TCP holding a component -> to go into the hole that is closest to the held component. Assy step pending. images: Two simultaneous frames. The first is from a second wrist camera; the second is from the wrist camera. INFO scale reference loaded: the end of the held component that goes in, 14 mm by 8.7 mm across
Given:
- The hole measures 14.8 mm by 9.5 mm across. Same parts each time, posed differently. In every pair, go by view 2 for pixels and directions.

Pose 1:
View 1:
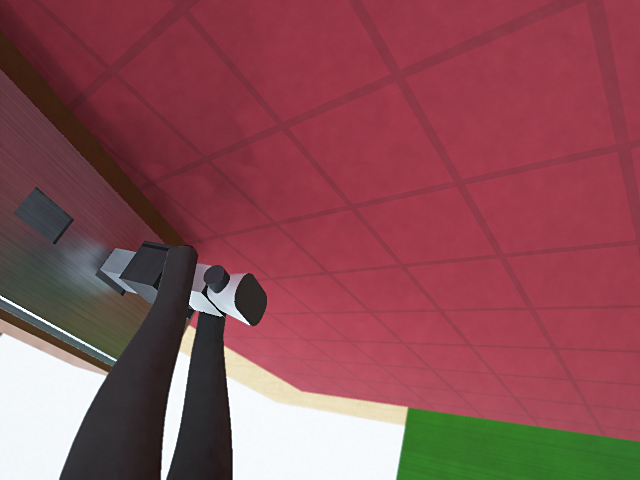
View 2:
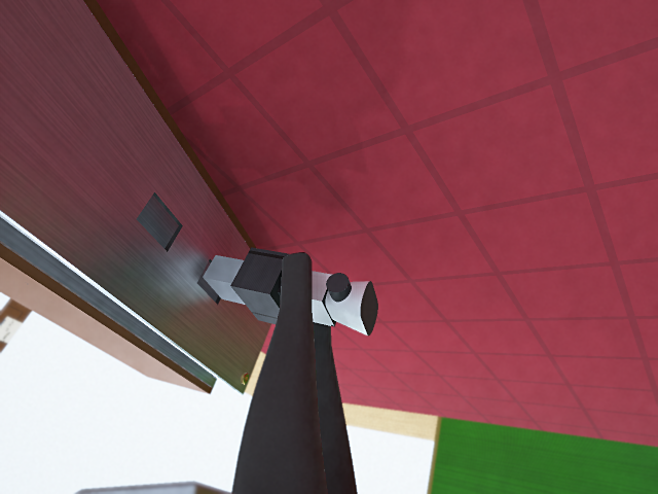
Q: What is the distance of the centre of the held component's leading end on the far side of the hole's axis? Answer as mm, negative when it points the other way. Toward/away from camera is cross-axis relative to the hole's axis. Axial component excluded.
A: -1.0
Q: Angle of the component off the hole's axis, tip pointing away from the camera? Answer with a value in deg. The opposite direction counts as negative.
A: 1.1
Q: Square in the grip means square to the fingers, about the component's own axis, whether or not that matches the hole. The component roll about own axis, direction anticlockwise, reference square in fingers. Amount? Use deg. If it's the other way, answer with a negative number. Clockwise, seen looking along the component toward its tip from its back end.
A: 0.0
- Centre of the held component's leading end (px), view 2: (217, 277)

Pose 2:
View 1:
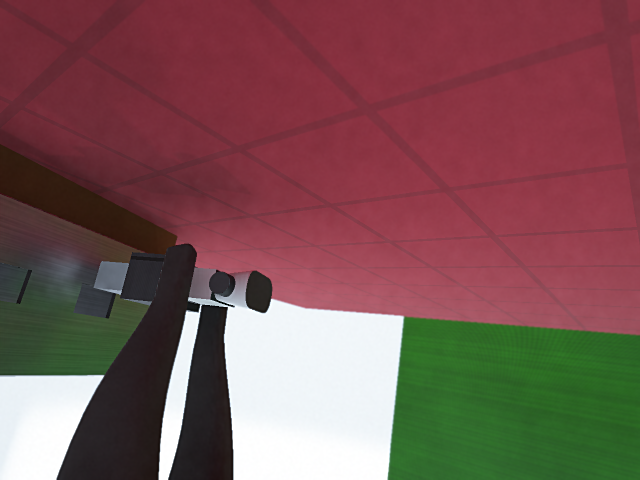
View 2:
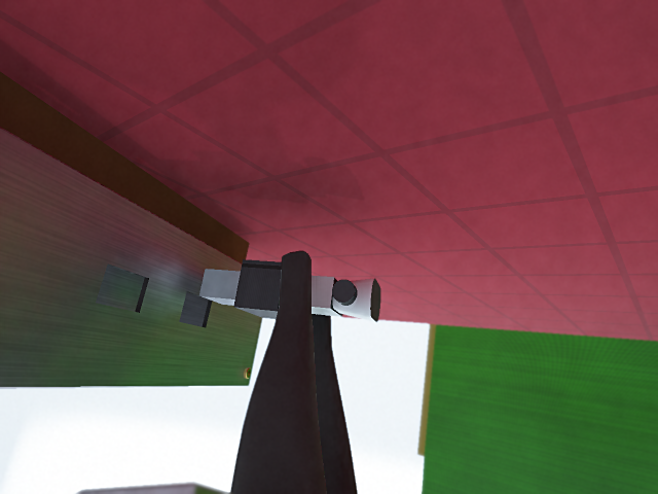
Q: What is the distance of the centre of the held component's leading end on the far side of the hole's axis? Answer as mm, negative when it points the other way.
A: 0.6
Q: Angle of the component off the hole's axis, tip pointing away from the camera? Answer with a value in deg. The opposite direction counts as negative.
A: -2.5
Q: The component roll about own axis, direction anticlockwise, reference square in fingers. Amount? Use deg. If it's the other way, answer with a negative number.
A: 18.4
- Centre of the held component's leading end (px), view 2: (212, 287)

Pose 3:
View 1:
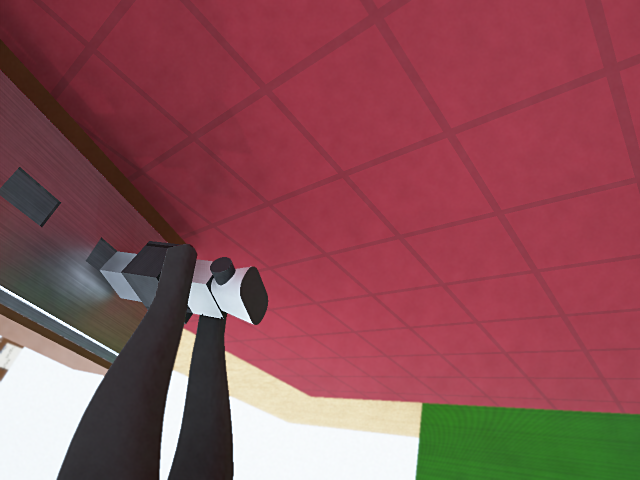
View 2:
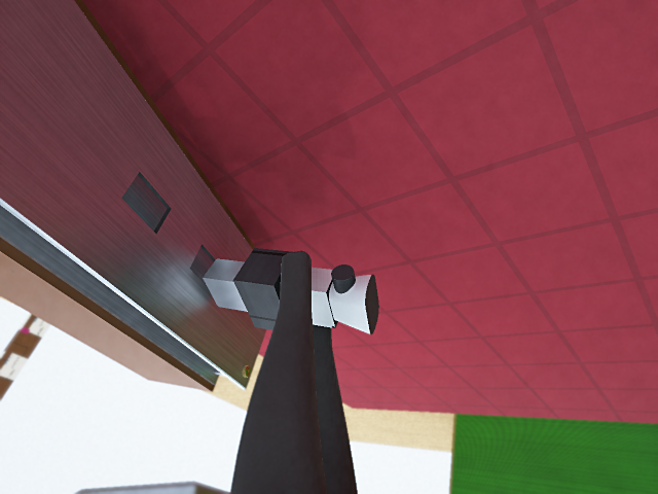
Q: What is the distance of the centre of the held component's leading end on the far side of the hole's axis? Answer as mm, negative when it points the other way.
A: 2.0
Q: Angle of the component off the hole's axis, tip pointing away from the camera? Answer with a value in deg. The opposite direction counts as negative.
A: -1.2
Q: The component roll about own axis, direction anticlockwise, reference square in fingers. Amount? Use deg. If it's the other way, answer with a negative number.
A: -12.0
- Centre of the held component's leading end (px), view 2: (216, 282)

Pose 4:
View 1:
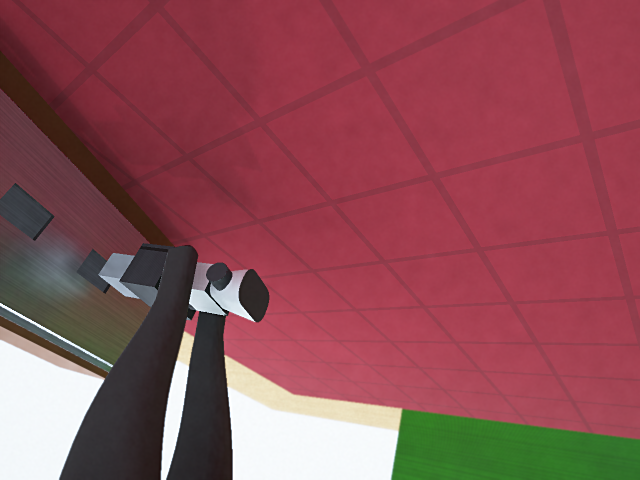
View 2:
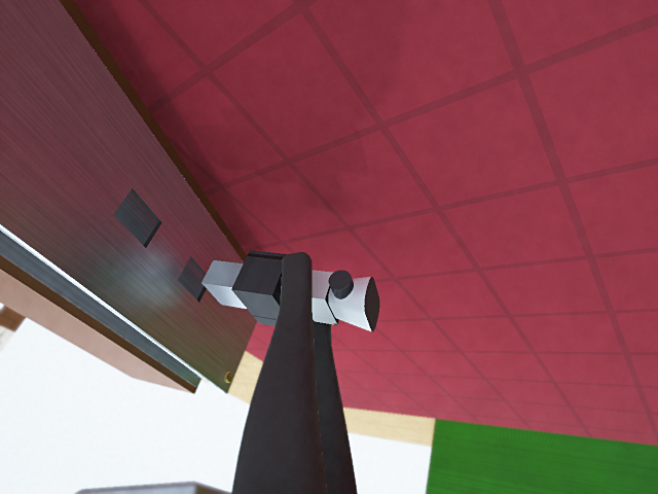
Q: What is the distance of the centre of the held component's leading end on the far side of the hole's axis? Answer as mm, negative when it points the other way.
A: 0.0
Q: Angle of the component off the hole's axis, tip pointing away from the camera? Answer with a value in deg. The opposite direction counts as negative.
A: 0.0
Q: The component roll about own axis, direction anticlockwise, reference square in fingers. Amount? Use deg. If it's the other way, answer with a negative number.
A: 0.0
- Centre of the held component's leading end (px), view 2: (216, 282)

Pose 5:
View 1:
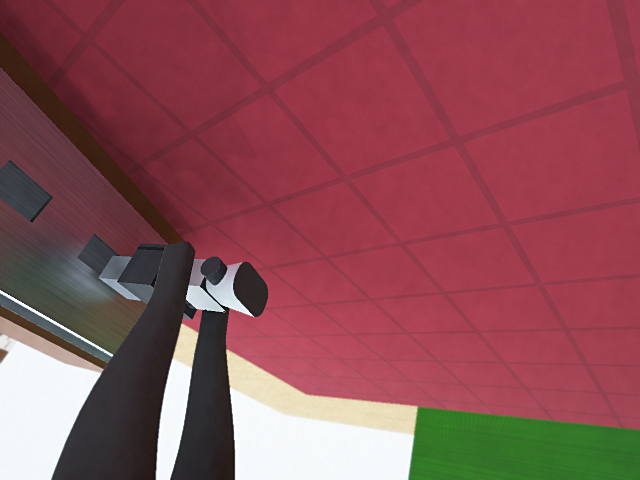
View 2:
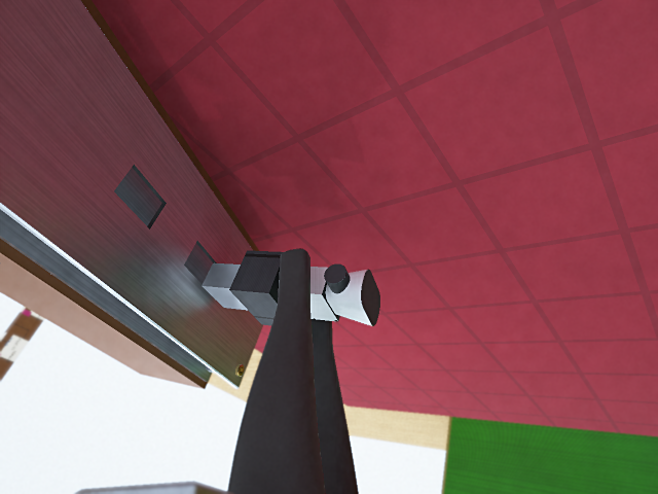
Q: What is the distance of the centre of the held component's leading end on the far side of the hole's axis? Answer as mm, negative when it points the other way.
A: 6.1
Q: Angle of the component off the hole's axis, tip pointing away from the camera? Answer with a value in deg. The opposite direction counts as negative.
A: 1.9
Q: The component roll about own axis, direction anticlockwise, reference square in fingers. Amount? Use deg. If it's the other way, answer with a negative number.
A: 0.0
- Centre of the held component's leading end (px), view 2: (217, 285)

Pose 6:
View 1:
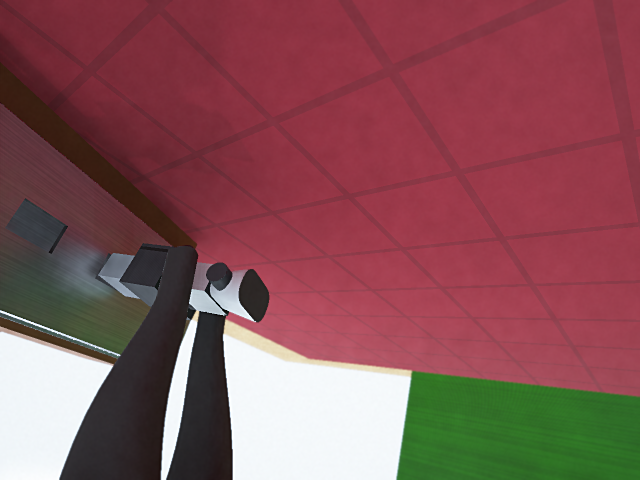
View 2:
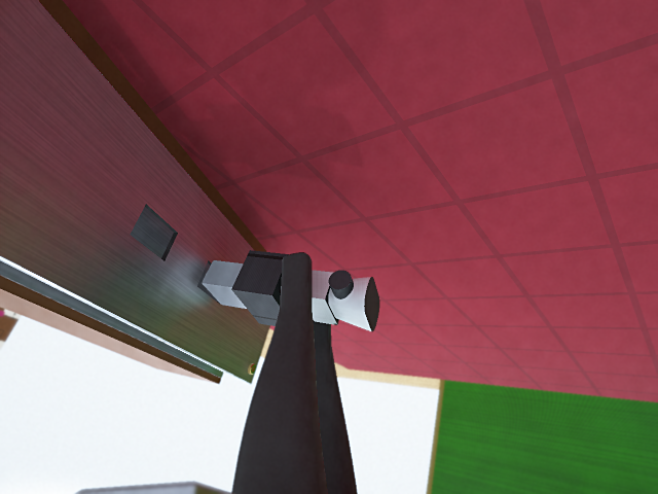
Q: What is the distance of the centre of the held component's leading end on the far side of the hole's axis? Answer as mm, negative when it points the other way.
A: -1.8
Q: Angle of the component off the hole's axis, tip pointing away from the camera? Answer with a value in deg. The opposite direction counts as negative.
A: 0.0
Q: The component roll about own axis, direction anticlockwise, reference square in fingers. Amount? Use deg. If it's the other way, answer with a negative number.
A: 0.0
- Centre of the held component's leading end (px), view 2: (216, 282)
